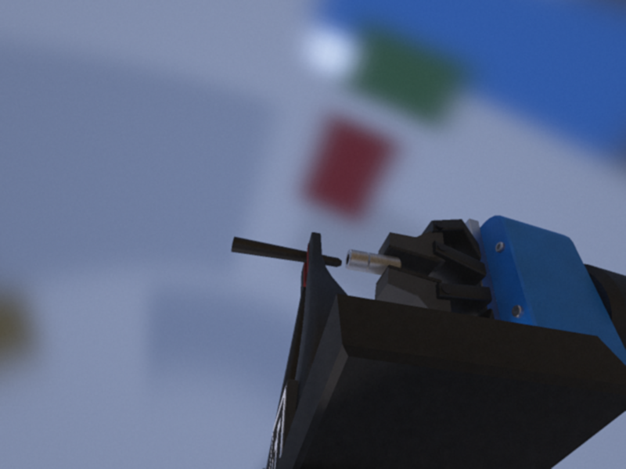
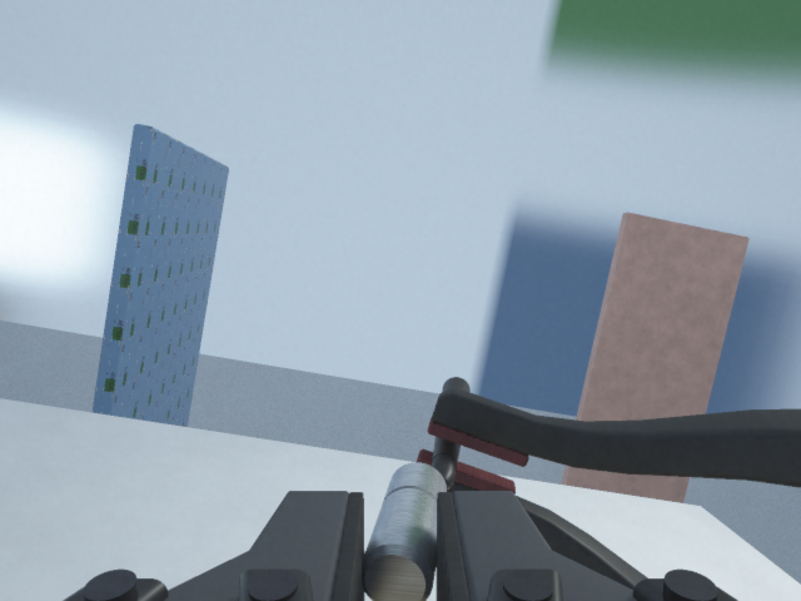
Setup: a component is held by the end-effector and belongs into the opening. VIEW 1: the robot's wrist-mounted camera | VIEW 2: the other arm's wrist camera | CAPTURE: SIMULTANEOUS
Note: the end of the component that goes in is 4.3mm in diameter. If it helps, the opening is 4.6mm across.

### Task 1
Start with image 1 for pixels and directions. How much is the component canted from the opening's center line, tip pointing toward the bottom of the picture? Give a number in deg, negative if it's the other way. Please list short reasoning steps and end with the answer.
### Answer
Tip at (341, 263)
30 mm back along its center line: (273, 251)
If it were straight, that would be at (273, 251)
The difference has a component of 0.2 px toward the top of the picture
At about 2.33 px/mm, that's 0.2 / 2.33 = 0.1 mm
Its tail end leans asin(0.1 / 30) = 0° that way
Answer: 0

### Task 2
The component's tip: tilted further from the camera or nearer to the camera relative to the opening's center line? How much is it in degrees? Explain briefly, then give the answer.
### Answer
If it were straight, the component would be seen about 77° from end-on
It's seen about 77° from end-on
Its tail end leans 77 - 77 = 0°
Answer: 0°

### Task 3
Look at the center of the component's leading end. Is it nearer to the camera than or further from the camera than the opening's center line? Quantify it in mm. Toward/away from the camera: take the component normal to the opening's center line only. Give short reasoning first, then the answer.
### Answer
Image 1: tip at (341, 263), opening at (347, 259)
Image 2: tip at (441, 483), opening at (418, 488)
Let g be the gap along the axis, d the offset away from image 1's camera, and s the offset downward in image 1
s ≈ 2.3 mm
In image 1 it looks 2.5 mm out along the axis: 0.97 g + 0.24 d = 2.5
In image 2 it looks 3.5 mm across the axis (right is positive): -0.77 d + 0.63 s = 3.5
Solving: g = 3.2 mm, d = -2.7 mm
Answer: nearer, 2.7 mm

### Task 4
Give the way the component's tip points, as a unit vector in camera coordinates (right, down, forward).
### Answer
[0.98, 0.18, 0.12]

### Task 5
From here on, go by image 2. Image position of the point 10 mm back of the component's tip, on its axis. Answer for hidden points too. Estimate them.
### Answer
(445, 457)

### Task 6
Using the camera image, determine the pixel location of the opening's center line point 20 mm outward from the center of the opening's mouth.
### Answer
(430, 438)

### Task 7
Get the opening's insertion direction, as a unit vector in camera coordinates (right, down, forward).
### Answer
[-0.15, 0.18, -0.97]

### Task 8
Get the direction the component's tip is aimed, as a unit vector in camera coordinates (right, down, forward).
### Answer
[-0.14, 0.18, -0.97]

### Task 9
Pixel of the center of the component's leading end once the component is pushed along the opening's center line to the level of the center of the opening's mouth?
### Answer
(439, 493)

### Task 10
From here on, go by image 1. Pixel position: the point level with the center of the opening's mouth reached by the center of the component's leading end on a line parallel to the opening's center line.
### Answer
(348, 264)
